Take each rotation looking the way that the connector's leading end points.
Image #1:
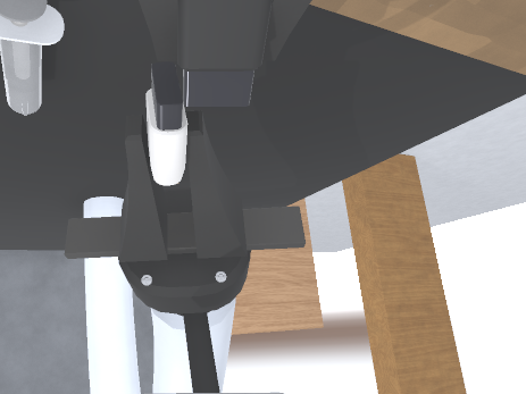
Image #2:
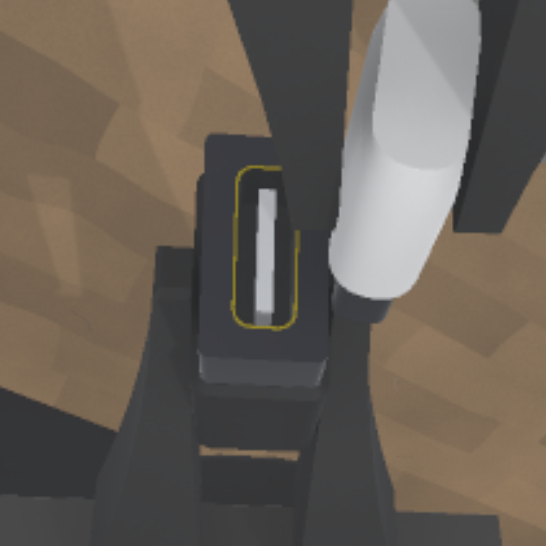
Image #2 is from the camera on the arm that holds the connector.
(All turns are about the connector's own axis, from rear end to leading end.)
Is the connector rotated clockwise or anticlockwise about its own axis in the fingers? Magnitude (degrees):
7 deg clockwise
